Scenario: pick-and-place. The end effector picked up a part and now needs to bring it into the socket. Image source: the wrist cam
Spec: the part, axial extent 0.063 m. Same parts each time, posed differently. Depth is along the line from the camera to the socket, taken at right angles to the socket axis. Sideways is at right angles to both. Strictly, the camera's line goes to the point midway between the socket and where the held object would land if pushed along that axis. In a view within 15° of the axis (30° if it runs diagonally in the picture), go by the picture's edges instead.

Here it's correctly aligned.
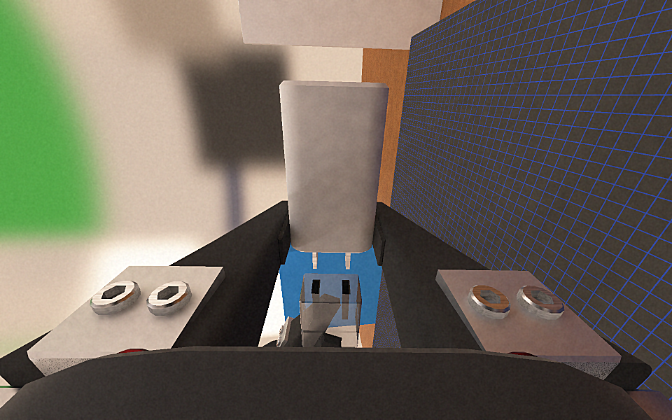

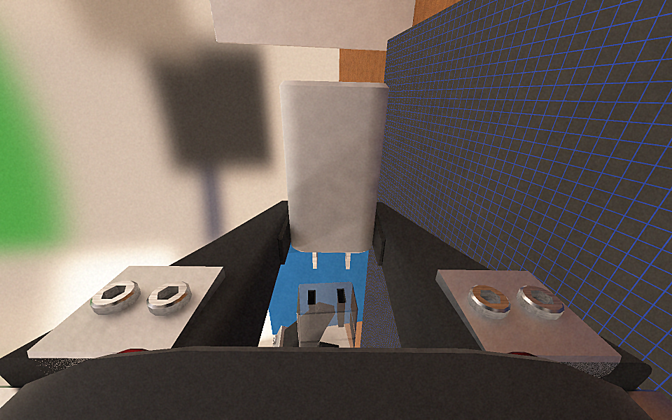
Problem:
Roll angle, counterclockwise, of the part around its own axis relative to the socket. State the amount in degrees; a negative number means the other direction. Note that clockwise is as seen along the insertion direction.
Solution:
-5
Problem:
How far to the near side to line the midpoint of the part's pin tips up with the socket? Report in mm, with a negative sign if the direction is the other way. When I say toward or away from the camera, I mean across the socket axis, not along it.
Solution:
0
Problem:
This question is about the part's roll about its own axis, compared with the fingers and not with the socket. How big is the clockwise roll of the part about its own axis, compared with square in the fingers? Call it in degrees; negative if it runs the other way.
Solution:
0
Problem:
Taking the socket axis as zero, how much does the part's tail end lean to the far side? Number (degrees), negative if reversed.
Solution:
0
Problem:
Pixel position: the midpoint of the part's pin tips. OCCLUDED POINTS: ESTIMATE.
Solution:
(331, 264)
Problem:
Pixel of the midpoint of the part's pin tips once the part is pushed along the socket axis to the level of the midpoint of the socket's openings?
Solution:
(330, 295)

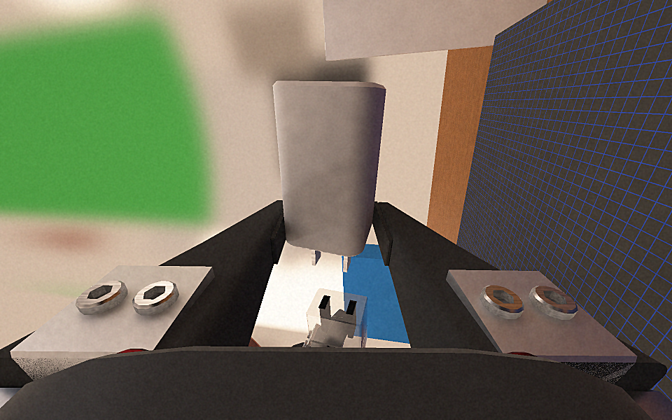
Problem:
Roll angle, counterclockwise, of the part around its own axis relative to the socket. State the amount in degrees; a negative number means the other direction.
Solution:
0
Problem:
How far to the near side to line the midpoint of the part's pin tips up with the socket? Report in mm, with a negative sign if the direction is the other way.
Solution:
-3
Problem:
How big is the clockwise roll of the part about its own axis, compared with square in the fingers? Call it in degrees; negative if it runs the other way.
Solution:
17
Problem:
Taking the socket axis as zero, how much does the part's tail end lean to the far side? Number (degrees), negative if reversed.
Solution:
-2
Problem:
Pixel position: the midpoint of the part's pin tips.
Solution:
(331, 264)
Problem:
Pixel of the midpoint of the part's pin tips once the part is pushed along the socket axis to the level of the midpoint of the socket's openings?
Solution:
(334, 309)

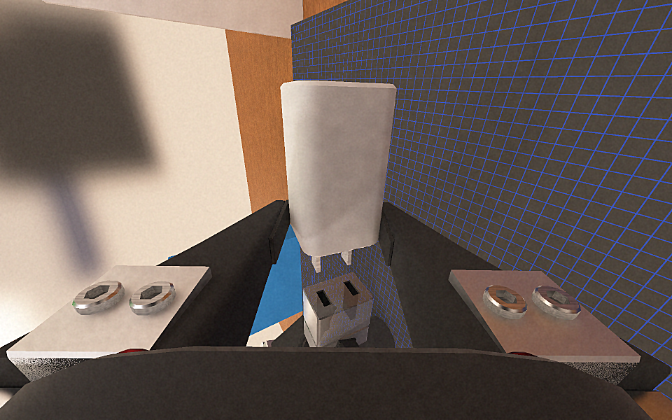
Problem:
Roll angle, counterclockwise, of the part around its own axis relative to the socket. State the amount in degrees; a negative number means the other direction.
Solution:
-6
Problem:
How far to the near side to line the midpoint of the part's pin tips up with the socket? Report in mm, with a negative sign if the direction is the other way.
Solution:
4
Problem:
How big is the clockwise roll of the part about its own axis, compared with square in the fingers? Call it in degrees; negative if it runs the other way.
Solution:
-21
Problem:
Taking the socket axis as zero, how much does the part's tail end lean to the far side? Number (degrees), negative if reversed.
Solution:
1
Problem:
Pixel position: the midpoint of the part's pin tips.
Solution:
(331, 264)
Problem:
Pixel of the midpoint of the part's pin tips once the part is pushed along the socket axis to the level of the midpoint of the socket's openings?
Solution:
(330, 285)

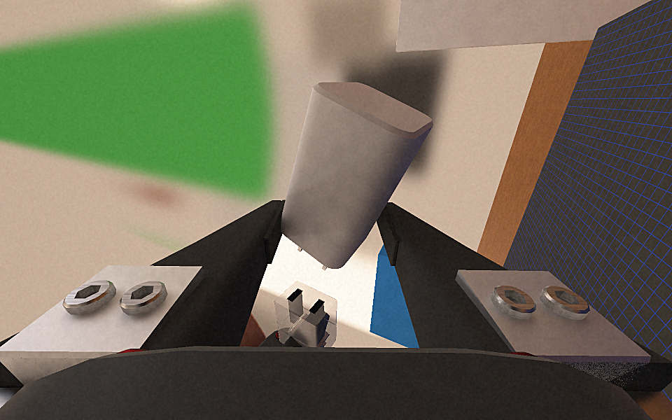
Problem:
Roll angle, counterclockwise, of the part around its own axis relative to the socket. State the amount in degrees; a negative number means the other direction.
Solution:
1
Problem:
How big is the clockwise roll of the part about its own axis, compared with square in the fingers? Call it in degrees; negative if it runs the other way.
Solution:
32
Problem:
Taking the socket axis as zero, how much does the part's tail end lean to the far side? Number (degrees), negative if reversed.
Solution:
-16
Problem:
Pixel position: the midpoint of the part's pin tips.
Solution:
(314, 256)
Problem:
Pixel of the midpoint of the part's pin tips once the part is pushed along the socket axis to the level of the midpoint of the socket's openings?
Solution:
(316, 299)

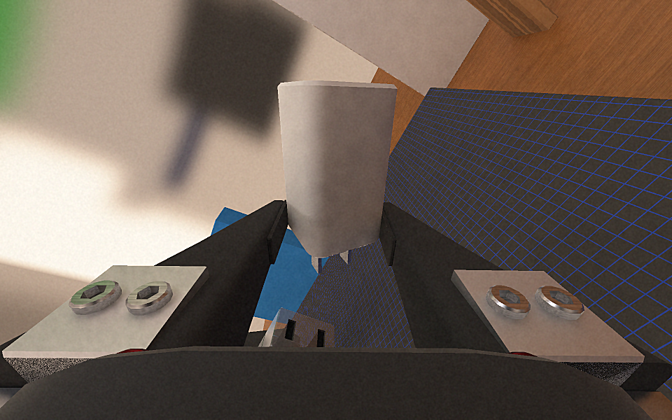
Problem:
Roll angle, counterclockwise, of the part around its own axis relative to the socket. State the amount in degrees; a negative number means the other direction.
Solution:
27
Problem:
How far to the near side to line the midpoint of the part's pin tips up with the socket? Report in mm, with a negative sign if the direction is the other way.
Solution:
14
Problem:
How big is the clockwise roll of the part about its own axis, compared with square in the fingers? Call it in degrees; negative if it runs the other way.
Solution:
-27
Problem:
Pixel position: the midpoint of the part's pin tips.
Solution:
(331, 264)
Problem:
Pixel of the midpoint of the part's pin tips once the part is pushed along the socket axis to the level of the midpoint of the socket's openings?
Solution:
(307, 301)

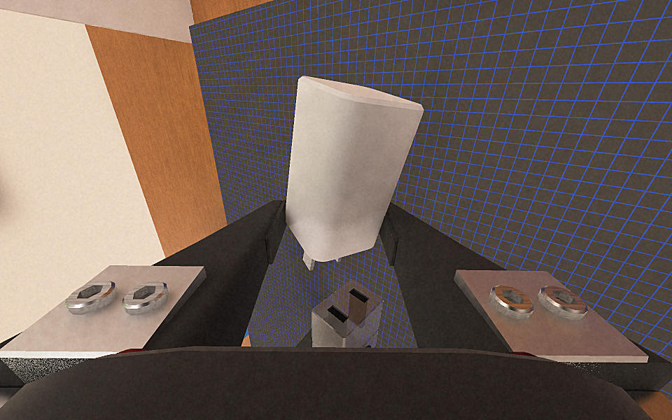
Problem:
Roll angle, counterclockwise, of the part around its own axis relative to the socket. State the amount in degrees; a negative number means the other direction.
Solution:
-15
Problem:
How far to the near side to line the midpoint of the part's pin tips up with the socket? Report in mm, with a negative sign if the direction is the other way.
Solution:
10
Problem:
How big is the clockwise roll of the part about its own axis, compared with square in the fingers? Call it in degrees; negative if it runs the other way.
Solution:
-31
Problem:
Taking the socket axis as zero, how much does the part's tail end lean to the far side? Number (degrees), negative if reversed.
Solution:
-7
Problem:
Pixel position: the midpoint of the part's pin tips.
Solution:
(321, 261)
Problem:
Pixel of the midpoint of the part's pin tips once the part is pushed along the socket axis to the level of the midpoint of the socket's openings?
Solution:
(321, 283)

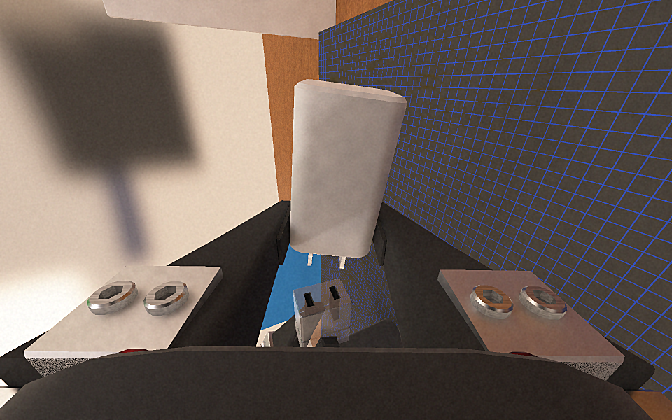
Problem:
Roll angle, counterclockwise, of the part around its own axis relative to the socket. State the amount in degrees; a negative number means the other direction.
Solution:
-20
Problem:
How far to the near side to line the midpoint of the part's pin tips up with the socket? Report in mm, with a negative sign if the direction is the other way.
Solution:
-5
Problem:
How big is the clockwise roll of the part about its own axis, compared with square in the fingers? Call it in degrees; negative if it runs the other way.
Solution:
0
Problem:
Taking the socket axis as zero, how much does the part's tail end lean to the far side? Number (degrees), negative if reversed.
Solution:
-3
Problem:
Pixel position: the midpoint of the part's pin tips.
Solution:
(325, 262)
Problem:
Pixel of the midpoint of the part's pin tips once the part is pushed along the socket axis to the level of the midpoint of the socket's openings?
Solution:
(325, 304)
